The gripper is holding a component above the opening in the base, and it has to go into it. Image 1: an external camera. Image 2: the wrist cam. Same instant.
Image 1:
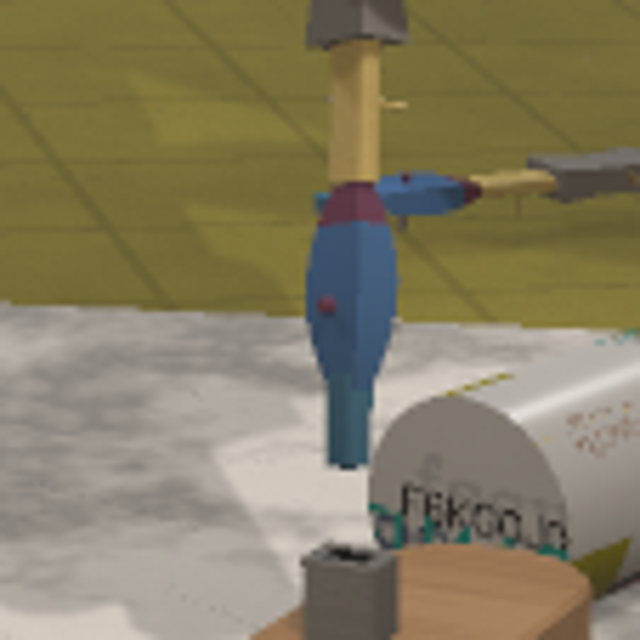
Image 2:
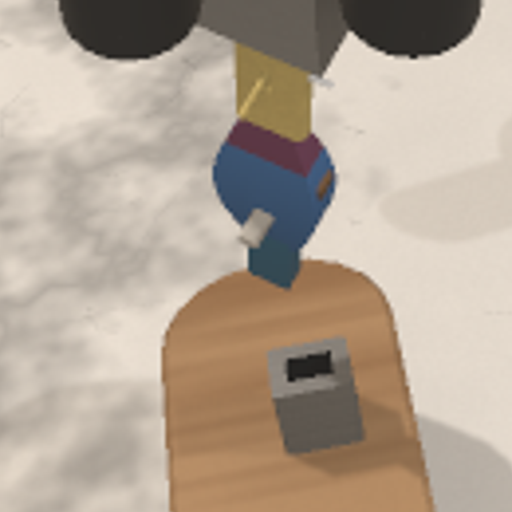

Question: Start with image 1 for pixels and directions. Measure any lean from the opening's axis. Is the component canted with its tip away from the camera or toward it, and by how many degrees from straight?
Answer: Tip toward the camera, 21.2°
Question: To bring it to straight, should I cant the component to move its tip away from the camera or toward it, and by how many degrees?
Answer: Tip away from the camera, 21.2°
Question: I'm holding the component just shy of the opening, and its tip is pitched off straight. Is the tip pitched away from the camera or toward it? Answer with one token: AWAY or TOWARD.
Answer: TOWARD
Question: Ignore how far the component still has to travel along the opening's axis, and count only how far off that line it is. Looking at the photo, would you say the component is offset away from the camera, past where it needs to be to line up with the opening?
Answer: No
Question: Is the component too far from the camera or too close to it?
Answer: Too close to the camera, by 4 mm.
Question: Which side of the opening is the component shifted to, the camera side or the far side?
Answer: The camera side, 4 mm.
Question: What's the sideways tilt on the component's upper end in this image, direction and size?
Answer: Right, 1.8°
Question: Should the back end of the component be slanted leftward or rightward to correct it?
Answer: It should be slanted leftward.
